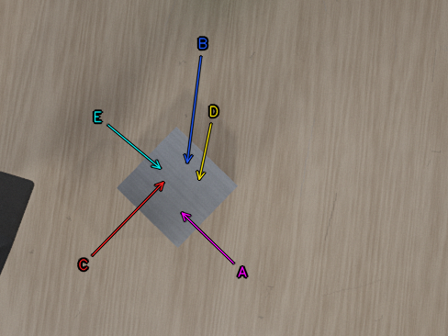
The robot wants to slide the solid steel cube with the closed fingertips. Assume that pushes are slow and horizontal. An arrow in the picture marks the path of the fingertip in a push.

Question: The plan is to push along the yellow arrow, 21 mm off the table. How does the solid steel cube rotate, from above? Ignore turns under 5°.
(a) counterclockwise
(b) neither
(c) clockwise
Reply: c
